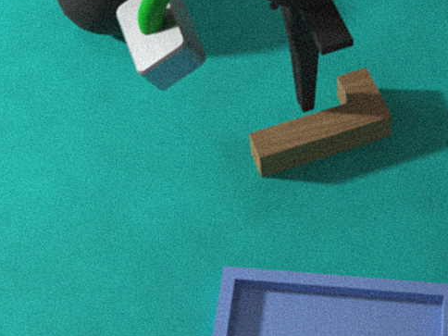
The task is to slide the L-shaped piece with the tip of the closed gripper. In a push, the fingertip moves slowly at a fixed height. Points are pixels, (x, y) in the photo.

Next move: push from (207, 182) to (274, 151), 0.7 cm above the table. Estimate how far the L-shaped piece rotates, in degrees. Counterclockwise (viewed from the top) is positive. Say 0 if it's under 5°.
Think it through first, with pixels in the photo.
In the photo, it goes mostly right.
The center of mass is at (328, 126).
The push's line passes through the center of mass.
Pushing right, through the center of mass, slides it with almost no turn.
Answer: 0
